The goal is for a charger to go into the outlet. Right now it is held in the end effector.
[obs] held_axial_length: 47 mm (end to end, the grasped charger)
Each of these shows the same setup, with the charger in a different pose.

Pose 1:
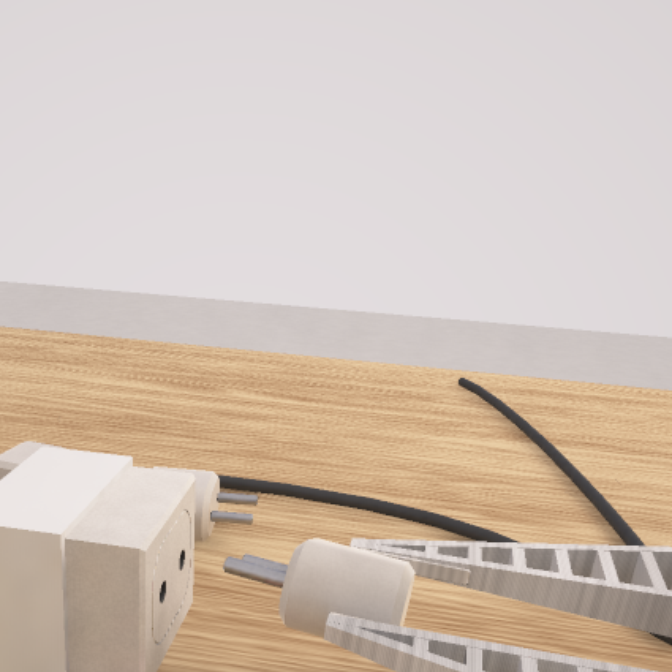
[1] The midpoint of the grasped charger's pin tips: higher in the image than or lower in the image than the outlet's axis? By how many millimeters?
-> Higher, 5.8 mm
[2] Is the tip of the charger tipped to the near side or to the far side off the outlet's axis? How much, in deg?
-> Far side, 3°
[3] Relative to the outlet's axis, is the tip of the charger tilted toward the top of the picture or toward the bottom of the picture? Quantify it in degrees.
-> Up, 8°
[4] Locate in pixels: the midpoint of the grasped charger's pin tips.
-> (234, 562)
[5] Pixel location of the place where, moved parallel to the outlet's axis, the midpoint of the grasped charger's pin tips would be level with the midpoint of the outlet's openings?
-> (173, 554)
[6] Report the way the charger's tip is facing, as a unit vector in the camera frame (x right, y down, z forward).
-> [-0.94, -0.23, 0.25]
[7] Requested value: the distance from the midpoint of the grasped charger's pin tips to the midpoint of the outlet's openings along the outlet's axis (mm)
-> 17.3 mm

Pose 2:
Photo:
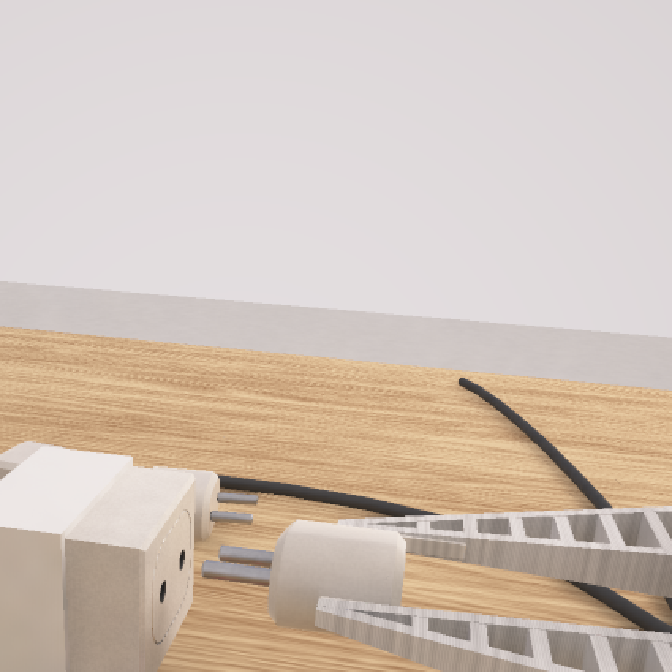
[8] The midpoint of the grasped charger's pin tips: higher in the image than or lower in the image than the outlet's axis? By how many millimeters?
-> Higher, 5.3 mm
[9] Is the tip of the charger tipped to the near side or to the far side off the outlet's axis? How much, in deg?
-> 0°
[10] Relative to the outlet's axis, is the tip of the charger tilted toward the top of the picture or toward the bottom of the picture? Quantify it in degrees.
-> 0°
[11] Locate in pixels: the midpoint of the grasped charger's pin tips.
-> (211, 560)
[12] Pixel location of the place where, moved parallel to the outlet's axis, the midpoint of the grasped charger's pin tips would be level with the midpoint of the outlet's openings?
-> (155, 552)
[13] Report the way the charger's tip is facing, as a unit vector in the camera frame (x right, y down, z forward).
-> [-0.98, -0.11, 0.18]
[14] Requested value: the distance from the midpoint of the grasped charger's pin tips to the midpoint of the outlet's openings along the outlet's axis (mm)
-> 14.9 mm

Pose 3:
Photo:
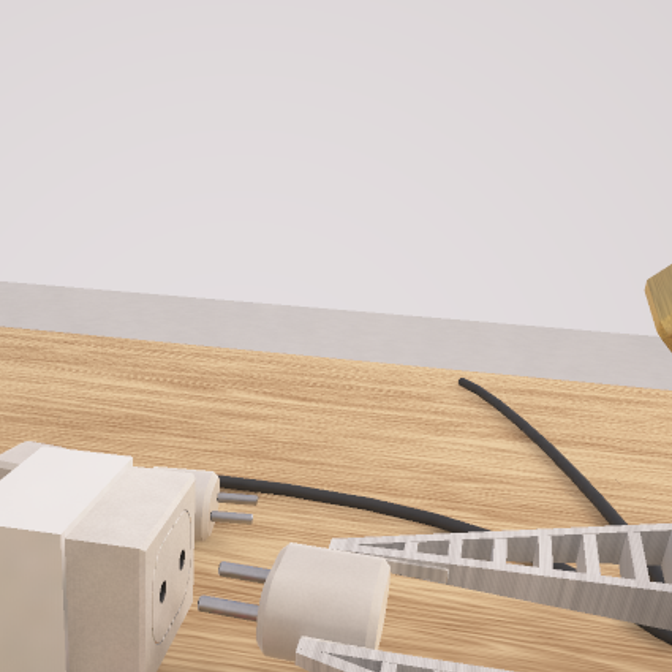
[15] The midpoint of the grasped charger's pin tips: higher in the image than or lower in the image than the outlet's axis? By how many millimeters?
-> Lower, 1.2 mm
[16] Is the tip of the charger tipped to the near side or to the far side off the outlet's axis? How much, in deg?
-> Far side, 3°
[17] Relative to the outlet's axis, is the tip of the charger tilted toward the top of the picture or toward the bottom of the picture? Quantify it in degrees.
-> Up, 2°
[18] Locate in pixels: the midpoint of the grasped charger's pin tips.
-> (209, 585)
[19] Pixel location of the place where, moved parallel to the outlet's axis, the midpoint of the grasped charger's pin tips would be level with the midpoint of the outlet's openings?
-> (170, 579)
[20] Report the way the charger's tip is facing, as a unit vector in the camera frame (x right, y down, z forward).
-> [-0.96, -0.14, 0.23]
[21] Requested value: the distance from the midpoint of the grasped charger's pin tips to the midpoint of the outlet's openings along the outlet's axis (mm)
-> 11.2 mm

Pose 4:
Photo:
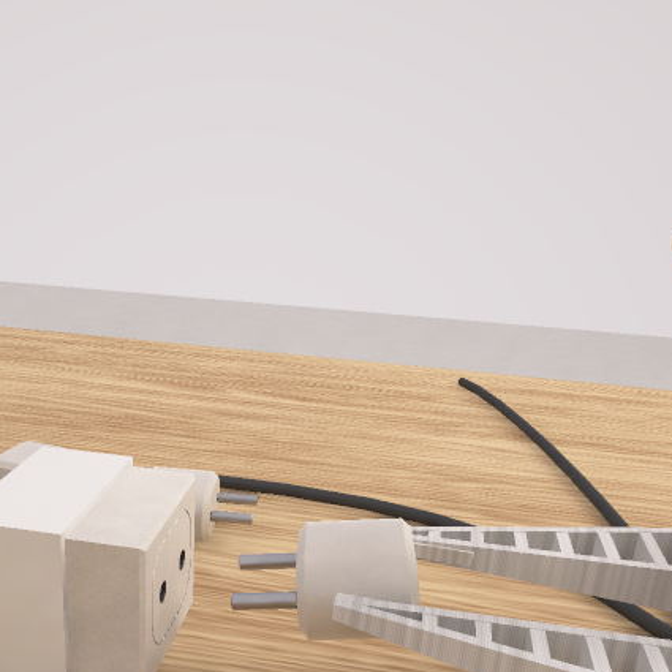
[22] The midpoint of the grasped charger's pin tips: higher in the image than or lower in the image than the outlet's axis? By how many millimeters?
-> Higher, 0.7 mm
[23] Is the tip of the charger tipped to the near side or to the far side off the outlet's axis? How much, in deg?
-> Near side, 1°
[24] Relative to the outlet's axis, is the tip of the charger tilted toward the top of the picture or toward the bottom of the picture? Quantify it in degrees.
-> Down, 10°
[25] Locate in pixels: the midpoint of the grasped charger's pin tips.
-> (235, 581)
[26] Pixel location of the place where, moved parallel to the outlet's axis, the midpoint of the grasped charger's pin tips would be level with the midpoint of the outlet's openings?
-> (168, 572)
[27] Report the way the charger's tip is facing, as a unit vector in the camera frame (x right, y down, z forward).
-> [-0.99, 0.05, 0.13]
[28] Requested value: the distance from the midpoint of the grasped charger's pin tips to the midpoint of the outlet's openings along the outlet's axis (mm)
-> 18.9 mm

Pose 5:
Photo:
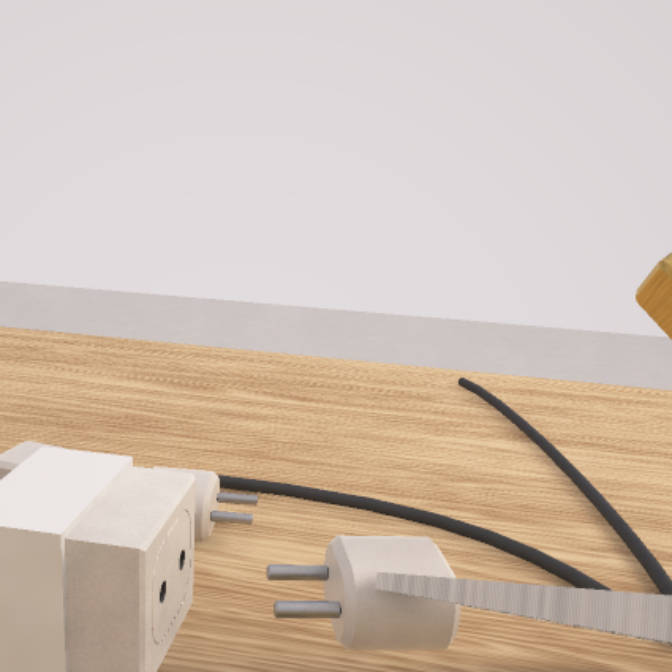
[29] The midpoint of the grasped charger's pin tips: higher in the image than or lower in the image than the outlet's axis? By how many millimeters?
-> Lower, 0.3 mm
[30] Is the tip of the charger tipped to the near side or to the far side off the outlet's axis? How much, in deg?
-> Near side, 14°
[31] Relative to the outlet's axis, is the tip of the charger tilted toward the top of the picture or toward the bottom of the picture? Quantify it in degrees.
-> Down, 7°
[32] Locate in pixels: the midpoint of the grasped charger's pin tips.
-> (270, 590)
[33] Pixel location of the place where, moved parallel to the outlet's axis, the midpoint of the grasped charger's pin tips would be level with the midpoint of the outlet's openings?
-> (169, 576)
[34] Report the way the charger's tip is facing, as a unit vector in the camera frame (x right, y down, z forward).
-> [-1.00, -0.02, -0.09]
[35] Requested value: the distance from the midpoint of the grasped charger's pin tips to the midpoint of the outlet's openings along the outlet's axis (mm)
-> 28.2 mm

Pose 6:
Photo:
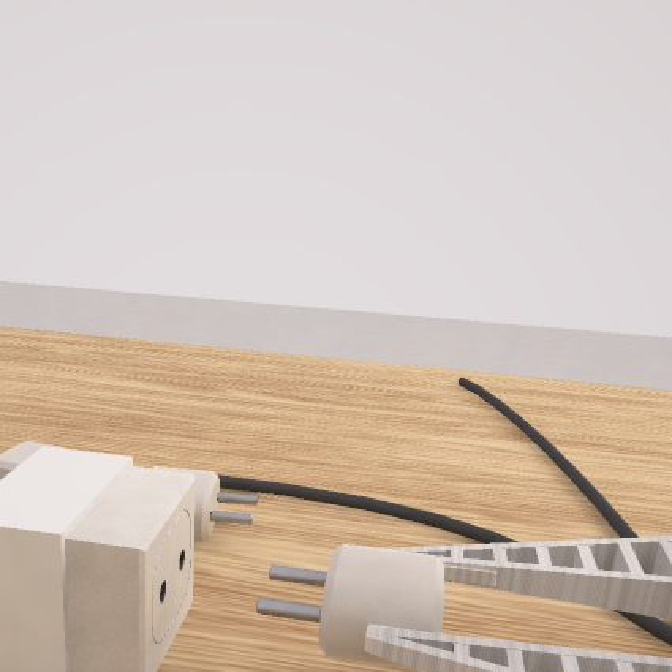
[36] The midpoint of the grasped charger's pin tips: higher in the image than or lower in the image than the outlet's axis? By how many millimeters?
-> 0.0 mm
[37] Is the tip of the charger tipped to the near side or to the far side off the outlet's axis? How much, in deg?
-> 0°
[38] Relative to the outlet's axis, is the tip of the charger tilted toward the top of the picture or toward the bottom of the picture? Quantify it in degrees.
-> 0°
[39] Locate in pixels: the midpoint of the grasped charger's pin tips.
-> (263, 588)
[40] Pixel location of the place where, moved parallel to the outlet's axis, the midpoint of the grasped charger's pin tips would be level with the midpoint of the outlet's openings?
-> (172, 575)
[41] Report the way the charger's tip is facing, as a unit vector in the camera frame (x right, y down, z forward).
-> [-0.98, -0.11, 0.18]
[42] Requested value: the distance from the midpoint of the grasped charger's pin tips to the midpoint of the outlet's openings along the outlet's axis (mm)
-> 25.9 mm

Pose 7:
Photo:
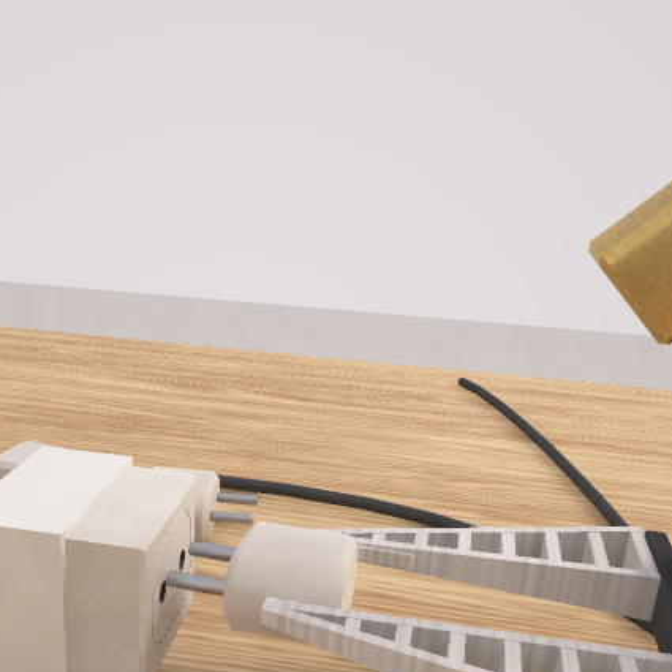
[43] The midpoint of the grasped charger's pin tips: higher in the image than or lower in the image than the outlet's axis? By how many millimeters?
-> Higher, 3.8 mm
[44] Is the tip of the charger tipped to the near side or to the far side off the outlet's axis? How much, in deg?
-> Far side, 3°
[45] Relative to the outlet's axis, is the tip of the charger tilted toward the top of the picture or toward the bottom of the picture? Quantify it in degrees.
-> Up, 2°
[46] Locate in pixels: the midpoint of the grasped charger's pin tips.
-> (179, 562)
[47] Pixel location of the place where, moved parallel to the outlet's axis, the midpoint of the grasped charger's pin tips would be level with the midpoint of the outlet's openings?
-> (173, 561)
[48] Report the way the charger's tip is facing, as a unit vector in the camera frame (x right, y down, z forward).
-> [-0.96, -0.13, 0.23]
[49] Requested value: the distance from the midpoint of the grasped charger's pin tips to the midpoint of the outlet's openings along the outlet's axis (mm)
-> 1.8 mm

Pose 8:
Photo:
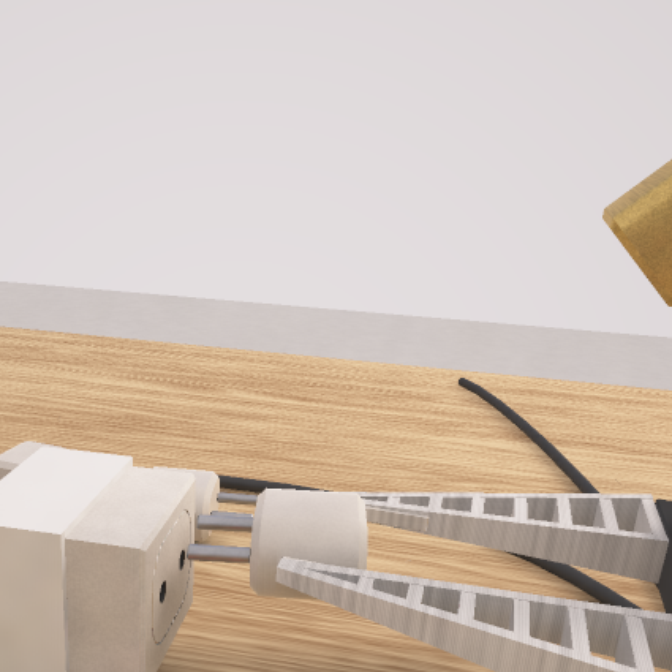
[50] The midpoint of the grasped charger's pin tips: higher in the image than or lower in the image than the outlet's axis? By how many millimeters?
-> Higher, 11.4 mm
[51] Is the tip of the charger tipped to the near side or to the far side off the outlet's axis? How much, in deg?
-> Near side, 5°
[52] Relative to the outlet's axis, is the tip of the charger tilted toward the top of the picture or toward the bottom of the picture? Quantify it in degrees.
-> Down, 4°
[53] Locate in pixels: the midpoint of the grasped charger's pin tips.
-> (192, 536)
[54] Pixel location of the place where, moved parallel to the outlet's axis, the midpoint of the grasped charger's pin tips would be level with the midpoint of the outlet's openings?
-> (177, 534)
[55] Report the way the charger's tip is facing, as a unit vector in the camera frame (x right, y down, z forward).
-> [-1.00, -0.05, 0.08]
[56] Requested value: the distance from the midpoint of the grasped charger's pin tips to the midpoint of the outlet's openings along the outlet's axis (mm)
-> 4.3 mm
